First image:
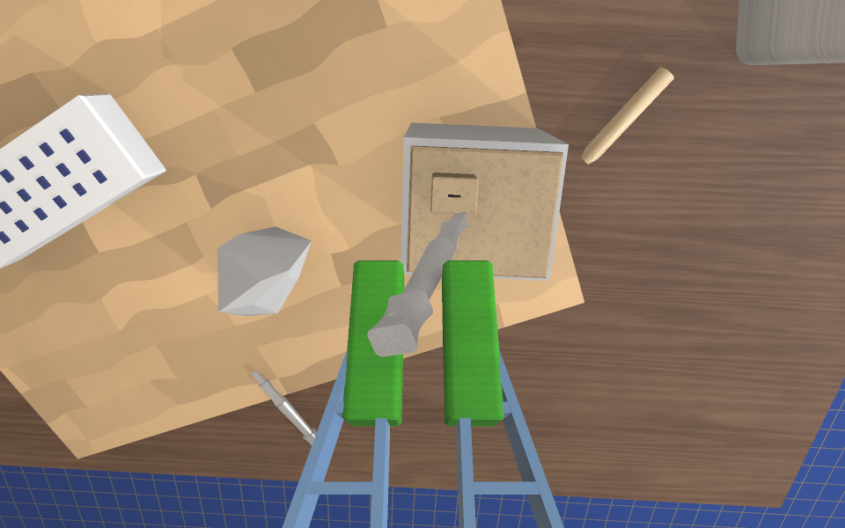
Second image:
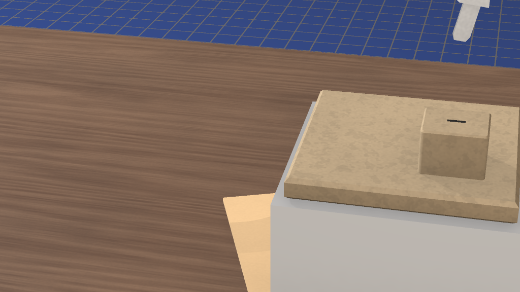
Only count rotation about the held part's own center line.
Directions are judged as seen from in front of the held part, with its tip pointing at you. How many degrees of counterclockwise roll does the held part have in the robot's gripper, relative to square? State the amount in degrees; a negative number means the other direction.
-20.6

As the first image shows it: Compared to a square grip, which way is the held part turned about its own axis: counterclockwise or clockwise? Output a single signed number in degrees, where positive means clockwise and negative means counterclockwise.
-20.6
